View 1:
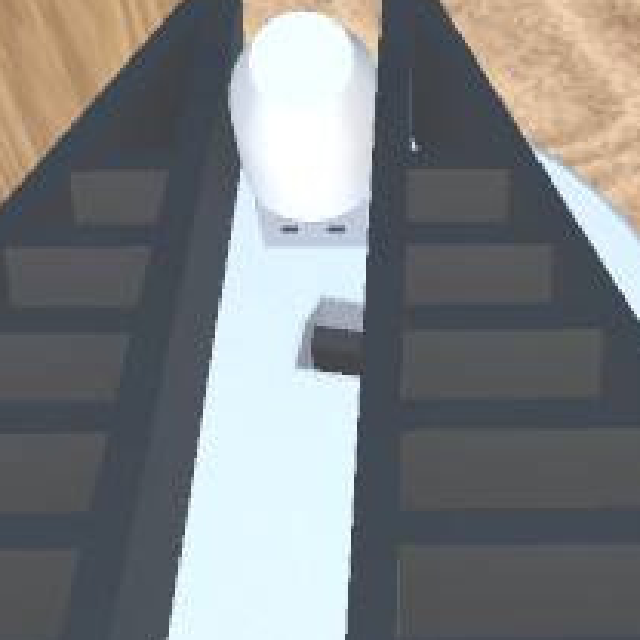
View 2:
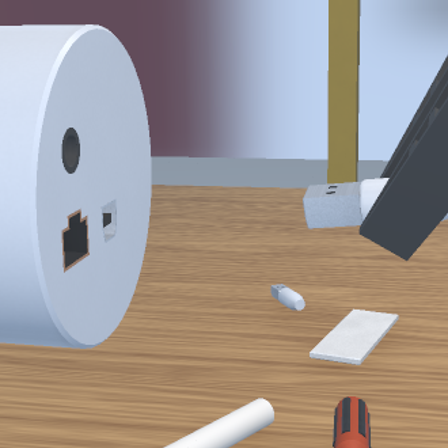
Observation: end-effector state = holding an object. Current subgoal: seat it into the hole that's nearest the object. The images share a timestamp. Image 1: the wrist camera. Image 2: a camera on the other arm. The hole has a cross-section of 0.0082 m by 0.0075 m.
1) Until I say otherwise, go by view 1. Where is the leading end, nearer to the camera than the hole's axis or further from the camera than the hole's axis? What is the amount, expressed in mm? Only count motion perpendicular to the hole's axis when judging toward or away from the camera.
nearer, 5 mm
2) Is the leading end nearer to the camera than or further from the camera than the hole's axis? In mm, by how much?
nearer, 5 mm
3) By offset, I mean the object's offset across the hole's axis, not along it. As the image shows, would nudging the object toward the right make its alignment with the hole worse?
No
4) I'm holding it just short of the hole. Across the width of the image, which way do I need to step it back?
To the right.
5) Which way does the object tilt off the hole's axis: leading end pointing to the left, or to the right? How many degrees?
0°
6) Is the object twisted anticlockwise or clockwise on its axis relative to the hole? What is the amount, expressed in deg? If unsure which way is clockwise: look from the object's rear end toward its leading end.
anticlockwise, 9°
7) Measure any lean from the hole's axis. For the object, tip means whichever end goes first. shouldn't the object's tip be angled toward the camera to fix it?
yes
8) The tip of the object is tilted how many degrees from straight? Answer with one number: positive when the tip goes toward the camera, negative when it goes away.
-7°
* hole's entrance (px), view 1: (343, 337)
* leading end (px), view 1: (317, 203)
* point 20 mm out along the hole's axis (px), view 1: (335, 263)
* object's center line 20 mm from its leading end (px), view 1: (308, 120)
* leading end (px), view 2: (307, 207)
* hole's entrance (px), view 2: (109, 221)
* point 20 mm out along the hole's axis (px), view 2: (195, 224)
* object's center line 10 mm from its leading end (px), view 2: (354, 204)
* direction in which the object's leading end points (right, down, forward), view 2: [-0.96, 0.07, 0.28]
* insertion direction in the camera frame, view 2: [-0.97, -0.03, 0.22]
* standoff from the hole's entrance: 45 mm
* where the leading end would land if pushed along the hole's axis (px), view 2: (108, 201)
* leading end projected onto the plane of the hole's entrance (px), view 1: (337, 384)
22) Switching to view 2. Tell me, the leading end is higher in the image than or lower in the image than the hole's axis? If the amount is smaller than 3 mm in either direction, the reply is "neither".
higher
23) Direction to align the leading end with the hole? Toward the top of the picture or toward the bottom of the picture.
down
